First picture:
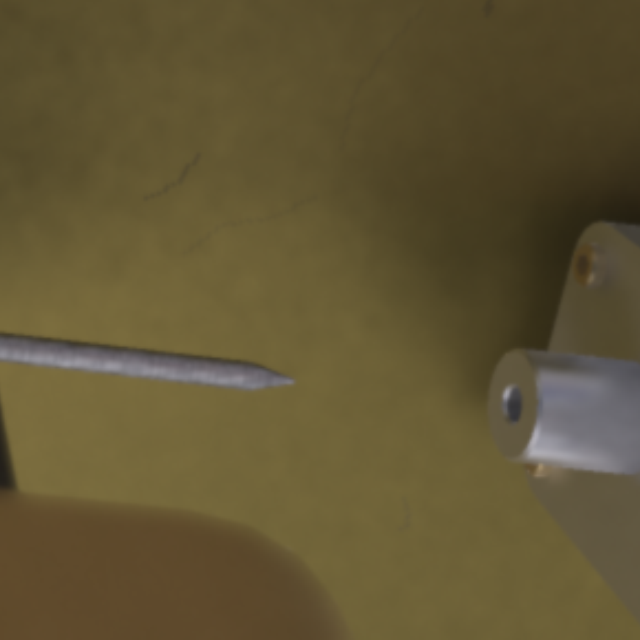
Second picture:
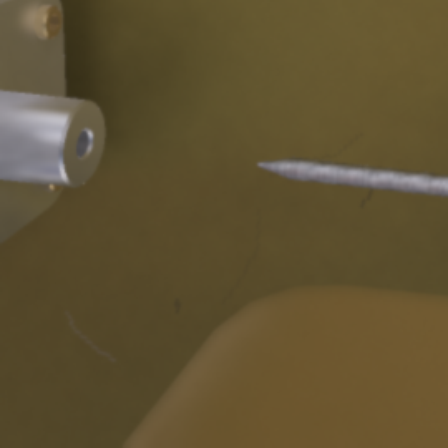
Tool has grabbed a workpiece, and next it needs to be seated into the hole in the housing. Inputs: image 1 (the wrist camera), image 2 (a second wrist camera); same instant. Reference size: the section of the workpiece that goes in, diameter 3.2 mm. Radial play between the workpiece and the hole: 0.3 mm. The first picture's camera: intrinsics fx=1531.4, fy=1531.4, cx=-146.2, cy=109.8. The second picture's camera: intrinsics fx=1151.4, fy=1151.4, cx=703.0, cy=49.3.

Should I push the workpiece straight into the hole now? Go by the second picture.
Yes. It's lined up and straight, so slide it straight in.

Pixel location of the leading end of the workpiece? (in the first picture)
(293, 381)

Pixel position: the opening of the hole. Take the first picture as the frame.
(512, 404)

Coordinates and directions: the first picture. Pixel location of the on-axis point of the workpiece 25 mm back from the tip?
(73, 355)

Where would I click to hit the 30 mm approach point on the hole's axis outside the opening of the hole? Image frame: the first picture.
(250, 375)

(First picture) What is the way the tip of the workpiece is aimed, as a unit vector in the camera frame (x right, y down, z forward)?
[0.99, 0.12, 0.03]

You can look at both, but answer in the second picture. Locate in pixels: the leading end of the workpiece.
(258, 164)

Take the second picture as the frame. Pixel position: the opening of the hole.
(84, 144)

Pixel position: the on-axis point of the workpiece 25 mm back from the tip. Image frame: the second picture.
(430, 183)

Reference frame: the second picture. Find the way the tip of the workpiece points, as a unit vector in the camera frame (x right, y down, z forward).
[-0.99, -0.12, -0.04]

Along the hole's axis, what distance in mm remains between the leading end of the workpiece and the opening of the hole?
25 mm

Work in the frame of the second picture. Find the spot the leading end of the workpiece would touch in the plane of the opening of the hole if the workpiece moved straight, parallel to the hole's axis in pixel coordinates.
(83, 145)

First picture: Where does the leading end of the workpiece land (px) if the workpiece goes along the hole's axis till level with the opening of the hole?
(513, 405)

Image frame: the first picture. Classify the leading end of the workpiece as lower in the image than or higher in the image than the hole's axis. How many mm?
0 mm
